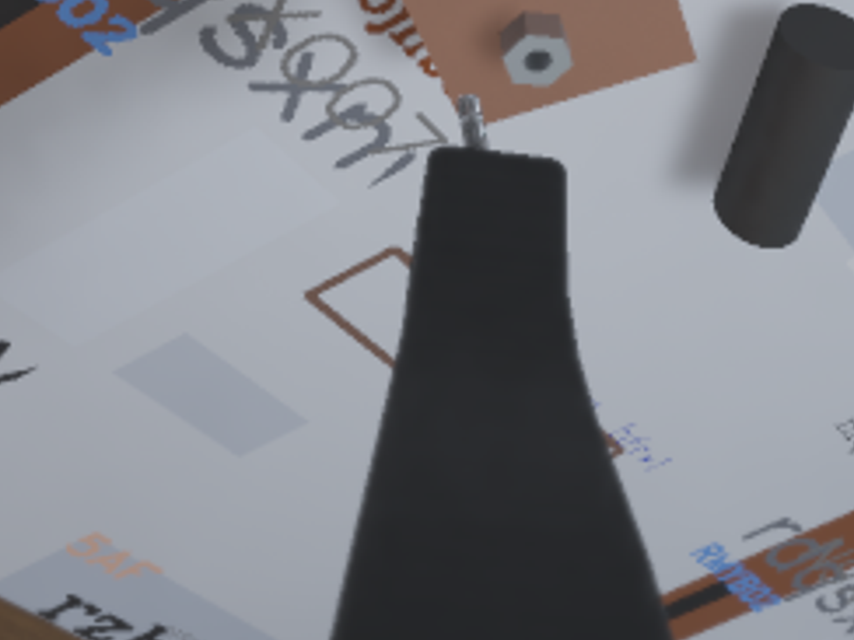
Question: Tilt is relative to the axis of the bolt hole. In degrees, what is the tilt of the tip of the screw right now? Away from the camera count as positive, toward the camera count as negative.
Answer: -10°

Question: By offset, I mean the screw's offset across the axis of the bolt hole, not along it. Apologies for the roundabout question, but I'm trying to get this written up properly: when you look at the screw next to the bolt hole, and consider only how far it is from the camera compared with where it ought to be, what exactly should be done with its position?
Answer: Move it farther from the camera

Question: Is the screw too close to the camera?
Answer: Yes.

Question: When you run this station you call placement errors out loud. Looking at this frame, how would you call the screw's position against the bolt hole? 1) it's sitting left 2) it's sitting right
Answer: 1

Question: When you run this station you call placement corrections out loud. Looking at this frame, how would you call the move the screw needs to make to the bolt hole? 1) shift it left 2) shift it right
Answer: 2

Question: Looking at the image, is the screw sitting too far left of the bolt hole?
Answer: Yes
